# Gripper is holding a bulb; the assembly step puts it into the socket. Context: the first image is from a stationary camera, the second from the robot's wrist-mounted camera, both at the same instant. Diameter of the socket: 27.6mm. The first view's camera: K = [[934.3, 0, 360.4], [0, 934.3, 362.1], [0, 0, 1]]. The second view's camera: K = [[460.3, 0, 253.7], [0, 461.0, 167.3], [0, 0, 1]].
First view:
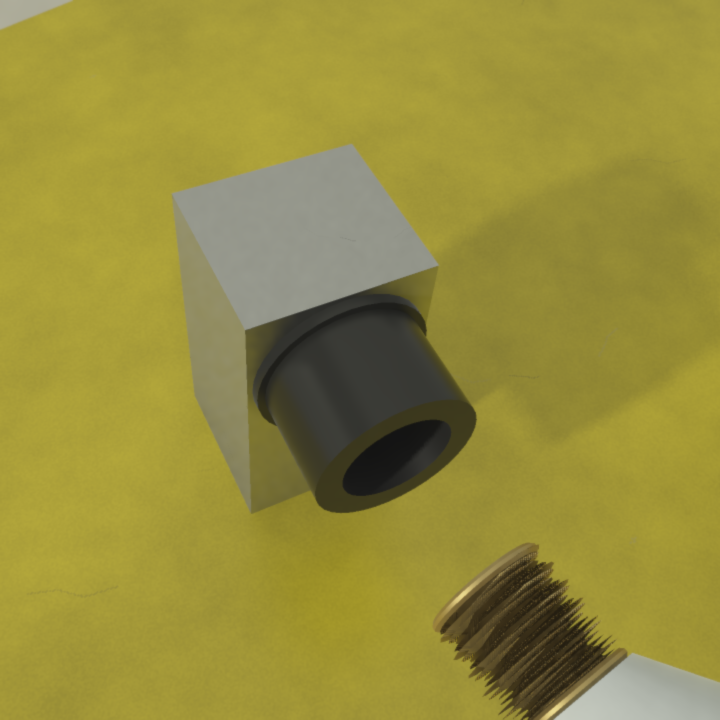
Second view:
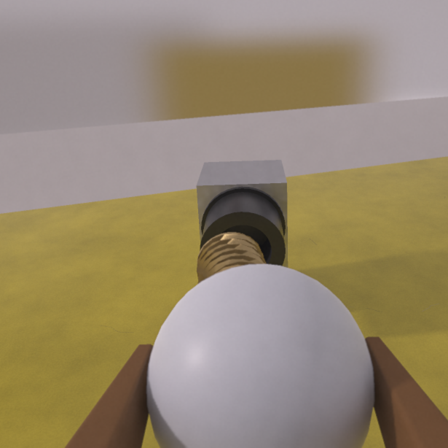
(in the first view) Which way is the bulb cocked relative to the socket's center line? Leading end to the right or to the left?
left
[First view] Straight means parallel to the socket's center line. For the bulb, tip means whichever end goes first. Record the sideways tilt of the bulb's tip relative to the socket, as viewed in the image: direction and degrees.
Left, 8°
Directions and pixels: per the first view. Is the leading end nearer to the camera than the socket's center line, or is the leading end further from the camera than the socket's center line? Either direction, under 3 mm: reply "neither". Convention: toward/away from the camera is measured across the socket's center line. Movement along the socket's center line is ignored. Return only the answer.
nearer
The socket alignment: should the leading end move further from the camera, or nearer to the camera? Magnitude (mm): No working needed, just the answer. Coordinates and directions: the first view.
further, 16.2 mm
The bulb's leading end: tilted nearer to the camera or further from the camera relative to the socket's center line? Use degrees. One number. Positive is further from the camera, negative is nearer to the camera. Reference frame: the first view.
-7
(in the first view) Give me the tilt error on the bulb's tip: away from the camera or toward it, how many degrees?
Toward the camera, 7°
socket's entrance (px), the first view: (397, 458)
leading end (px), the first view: (482, 583)
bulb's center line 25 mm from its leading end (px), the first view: (572, 695)
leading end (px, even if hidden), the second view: (229, 260)
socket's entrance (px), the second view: (242, 251)
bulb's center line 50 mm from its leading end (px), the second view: (253, 350)
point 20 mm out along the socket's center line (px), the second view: (242, 273)
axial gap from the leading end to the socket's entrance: 37.9 mm
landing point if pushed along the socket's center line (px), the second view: (232, 221)
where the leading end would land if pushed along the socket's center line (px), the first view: (388, 427)
